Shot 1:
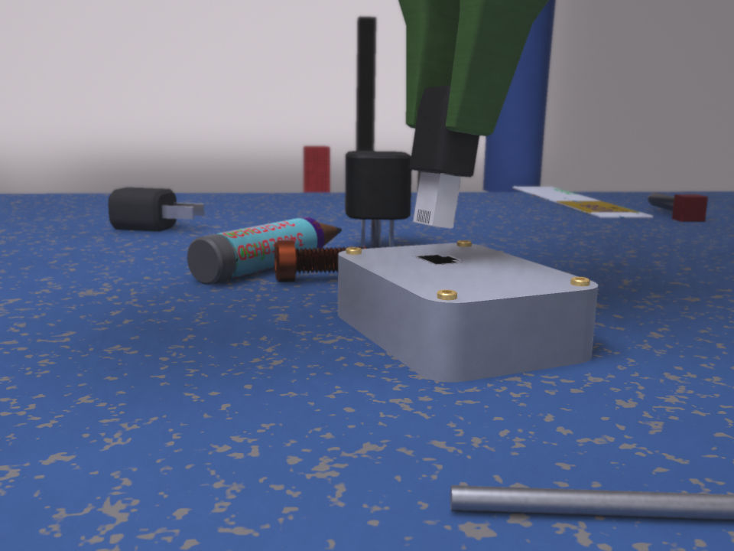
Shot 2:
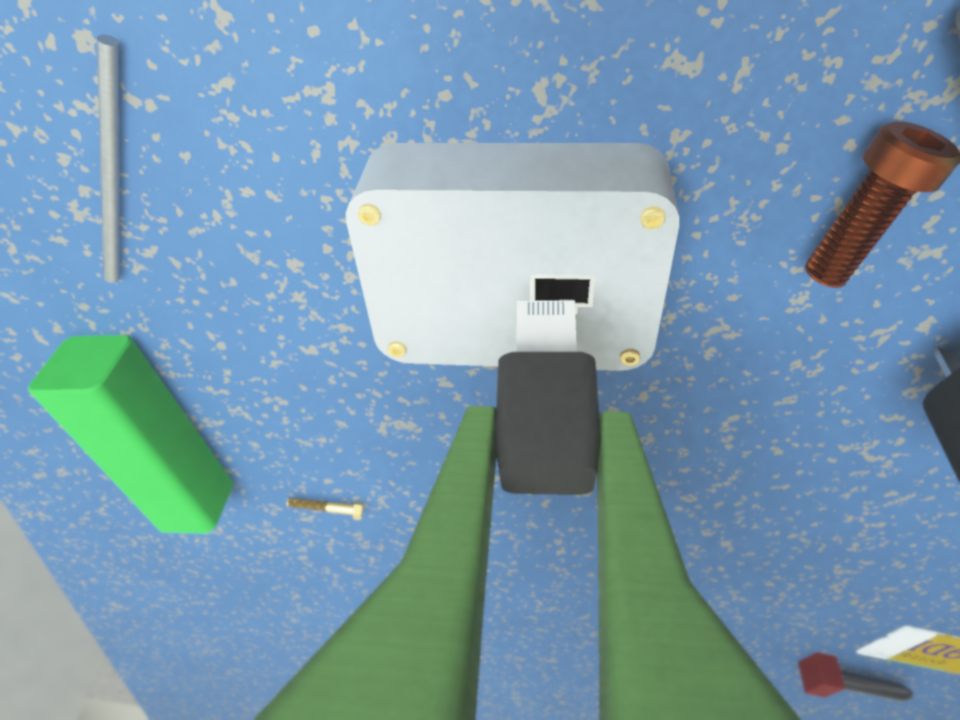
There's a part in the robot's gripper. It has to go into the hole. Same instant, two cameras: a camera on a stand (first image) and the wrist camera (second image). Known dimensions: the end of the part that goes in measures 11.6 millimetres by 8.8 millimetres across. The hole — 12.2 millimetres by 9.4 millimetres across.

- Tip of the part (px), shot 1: (432, 225)
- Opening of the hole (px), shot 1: (436, 259)
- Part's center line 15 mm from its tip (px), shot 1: (440, 173)
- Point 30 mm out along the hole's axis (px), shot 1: (440, 157)
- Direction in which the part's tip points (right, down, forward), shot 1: [-0.14, 0.98, 0.12]
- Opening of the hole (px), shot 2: (561, 290)
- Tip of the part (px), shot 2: (545, 310)
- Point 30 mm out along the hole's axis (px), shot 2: (559, 391)
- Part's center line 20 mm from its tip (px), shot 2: (546, 391)
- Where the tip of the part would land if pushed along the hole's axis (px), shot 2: (546, 277)
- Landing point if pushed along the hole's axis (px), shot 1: (431, 262)
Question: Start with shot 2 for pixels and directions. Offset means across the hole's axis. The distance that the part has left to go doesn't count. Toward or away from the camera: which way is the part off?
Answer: Toward the camera
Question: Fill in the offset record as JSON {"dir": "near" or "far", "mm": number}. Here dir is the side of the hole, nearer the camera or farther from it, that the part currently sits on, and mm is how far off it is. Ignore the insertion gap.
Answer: {"dir": "near", "mm": 3.8}
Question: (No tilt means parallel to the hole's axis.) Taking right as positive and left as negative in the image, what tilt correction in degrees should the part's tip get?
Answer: 2°
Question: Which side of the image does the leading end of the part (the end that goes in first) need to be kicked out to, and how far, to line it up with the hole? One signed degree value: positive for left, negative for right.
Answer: -2°
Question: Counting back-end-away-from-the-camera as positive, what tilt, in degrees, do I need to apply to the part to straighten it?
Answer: -9 degrees
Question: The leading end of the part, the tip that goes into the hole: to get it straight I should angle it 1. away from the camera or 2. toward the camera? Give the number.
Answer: 1
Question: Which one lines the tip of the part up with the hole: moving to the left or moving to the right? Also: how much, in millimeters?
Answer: 3.4 mm right
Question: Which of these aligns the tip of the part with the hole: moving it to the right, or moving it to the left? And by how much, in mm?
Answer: 3.4 mm right
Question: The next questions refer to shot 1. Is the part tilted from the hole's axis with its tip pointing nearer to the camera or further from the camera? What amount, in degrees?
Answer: 7° nearer
